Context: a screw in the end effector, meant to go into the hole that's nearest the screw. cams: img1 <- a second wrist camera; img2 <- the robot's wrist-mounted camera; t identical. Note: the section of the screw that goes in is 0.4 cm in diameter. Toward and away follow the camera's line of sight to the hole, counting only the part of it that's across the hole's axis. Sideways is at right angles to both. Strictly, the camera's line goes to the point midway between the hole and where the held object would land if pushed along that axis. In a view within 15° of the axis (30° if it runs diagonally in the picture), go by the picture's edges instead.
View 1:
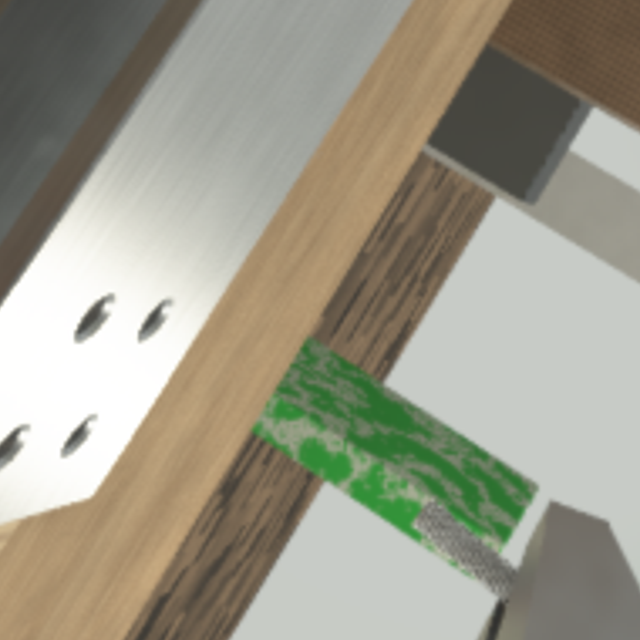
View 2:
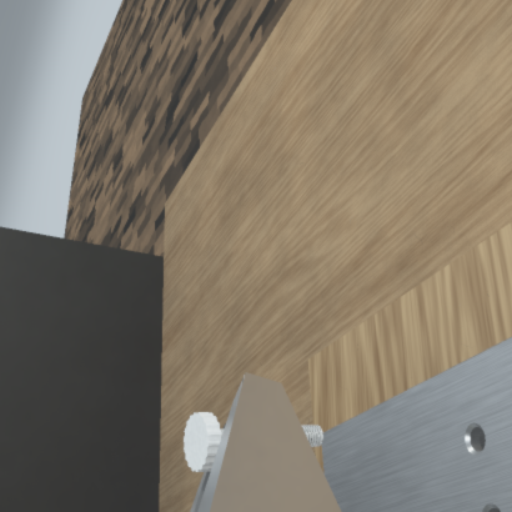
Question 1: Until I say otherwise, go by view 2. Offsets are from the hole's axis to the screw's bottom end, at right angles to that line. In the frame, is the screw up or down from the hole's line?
It's down from the line in the frame.
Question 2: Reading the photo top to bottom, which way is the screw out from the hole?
Toward the bottom
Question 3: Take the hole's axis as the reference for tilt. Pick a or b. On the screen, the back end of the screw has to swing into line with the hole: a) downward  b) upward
b
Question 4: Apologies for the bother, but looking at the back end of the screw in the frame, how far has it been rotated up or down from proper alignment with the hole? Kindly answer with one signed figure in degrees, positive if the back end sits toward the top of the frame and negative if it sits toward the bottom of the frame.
-6°
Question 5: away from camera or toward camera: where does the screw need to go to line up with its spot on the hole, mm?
away from camera, 1 mm
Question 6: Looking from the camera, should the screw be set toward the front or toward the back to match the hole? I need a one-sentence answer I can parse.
It should be set toward the back.
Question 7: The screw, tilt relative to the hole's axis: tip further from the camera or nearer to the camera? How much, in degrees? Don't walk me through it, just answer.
6 deg further
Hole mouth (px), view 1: (155, 320)
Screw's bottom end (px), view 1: (423, 512)
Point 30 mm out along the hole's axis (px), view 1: (357, 454)
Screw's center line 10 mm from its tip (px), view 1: (490, 569)
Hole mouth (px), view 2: (475, 438)
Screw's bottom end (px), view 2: (317, 435)
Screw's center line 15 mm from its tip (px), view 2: (251, 439)
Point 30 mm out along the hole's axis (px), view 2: (359, 427)
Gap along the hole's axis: 40 mm
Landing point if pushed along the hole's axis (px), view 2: (480, 450)
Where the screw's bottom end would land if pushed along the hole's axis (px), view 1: (142, 325)
